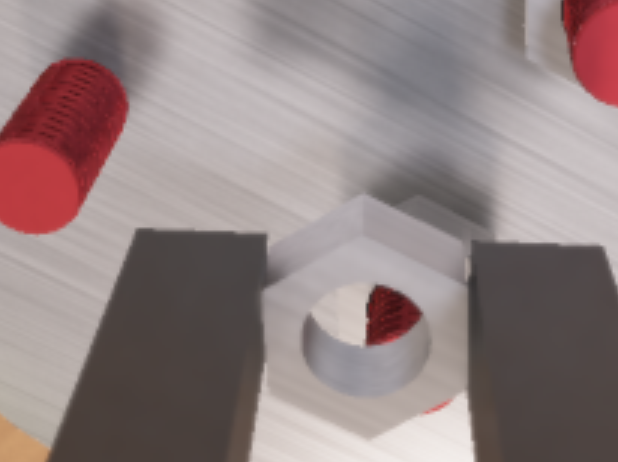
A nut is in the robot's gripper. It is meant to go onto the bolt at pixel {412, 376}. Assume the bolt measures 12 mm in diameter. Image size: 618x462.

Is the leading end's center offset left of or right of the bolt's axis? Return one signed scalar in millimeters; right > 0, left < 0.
-5.7
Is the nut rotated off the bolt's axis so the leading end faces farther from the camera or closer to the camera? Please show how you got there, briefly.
Leading end at (367, 292)
10 mm back along its center line: (366, 340)
If it were straight, that would be at (359, 347)
The difference has a component of 6.8 px closer to the camera
At about 8.81 px/mm, that's 6.8 / 8.81 = 0.8 mm
Its back end leans asin(0.8 / 10) = 5° that way, so its leading end points farther from the camera
Final answer: Farther
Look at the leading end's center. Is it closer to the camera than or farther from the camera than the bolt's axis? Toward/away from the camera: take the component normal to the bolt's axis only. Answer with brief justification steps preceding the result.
Leading end at (367, 292), bolt at (412, 376)
Gap along the axis ≈ 9.7 mm
Pushed straight on, it lands at (373, 246)
Its miss has a component of 125.2 px closer to the camera
Scale that way ≈ 7.7 px/mm
Offset = 125.2 / 7.7 = 16.3 mm
Final answer: Closer
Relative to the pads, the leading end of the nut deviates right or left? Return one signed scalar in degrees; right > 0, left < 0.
0
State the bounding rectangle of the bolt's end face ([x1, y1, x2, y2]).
[361, 333, 462, 417]
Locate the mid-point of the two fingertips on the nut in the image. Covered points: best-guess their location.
(367, 292)
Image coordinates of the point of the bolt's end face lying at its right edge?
(462, 381)
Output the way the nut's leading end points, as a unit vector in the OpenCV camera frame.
[0.03, -0.43, 0.90]
